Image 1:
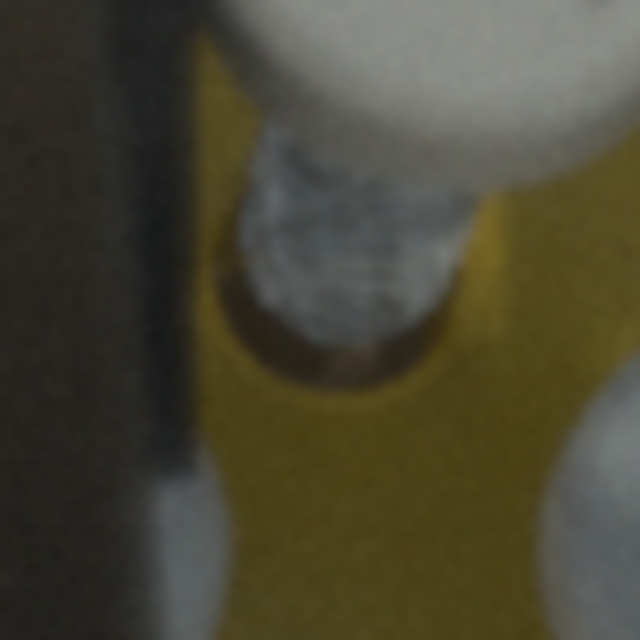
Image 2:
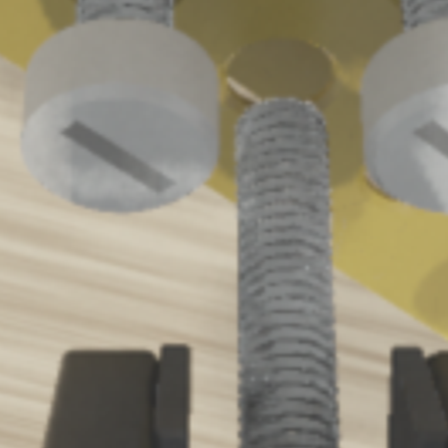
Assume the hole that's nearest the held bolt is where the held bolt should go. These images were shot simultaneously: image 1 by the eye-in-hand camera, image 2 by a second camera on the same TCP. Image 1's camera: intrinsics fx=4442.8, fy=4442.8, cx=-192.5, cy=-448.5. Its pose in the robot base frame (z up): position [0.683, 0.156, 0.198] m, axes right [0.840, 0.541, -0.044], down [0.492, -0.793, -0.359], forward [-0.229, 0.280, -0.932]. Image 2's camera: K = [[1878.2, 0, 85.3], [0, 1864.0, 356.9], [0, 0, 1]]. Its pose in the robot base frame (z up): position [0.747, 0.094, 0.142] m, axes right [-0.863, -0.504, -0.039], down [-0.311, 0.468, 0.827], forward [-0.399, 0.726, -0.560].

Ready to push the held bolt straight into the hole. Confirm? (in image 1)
Yes. It's lined up and straight, so slide it straight in.
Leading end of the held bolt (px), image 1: (346, 240)
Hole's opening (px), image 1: (336, 266)
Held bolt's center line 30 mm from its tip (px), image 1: (413, 32)
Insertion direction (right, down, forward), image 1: [0.04, 0.36, 0.93]
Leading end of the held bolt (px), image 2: (281, 125)
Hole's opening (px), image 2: (280, 81)
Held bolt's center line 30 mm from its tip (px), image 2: (288, 418)
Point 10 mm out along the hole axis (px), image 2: (282, 169)
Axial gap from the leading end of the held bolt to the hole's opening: 5.3 mm
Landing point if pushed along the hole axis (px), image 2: (280, 80)
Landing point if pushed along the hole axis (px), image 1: (336, 270)
